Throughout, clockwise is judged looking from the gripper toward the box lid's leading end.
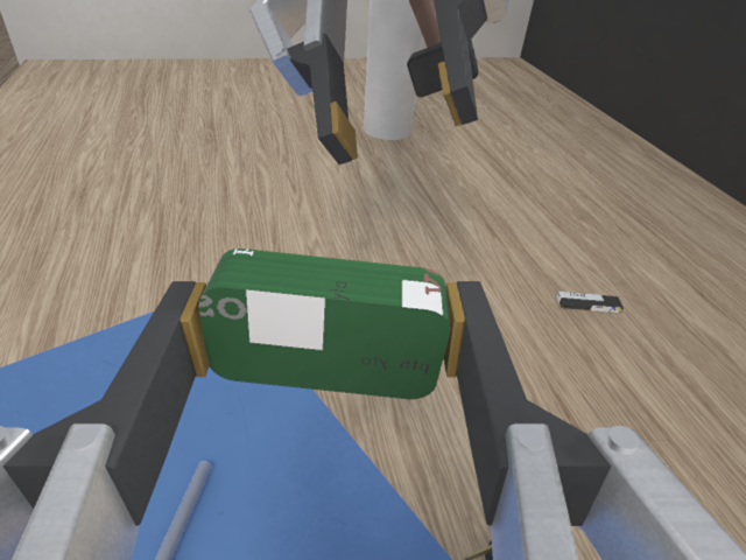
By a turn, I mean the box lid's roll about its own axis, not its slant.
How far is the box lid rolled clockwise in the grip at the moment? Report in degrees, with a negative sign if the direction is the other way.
5.0
